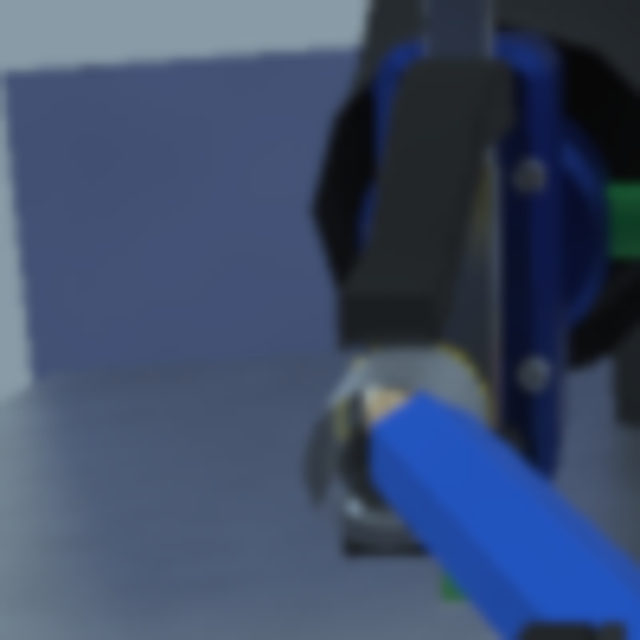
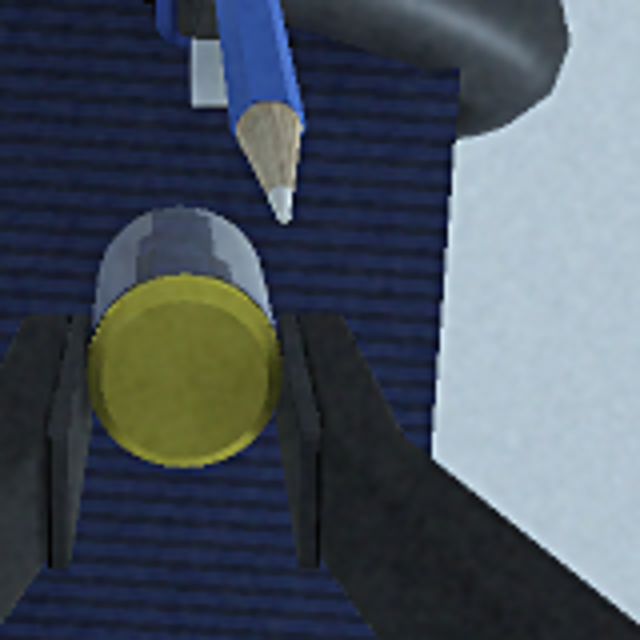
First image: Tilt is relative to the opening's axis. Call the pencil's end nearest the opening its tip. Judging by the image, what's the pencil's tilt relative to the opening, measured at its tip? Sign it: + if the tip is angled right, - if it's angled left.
-19°
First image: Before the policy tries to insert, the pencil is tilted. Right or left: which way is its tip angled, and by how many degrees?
Left, 19 degrees
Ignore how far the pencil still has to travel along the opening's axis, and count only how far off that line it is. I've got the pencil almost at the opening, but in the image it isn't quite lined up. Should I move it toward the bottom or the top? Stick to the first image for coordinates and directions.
bottom
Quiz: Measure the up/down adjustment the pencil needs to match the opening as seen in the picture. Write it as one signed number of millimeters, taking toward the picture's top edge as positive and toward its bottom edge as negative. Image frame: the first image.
-13.8 mm
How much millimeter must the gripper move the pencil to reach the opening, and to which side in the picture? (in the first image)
1.0 mm to the left
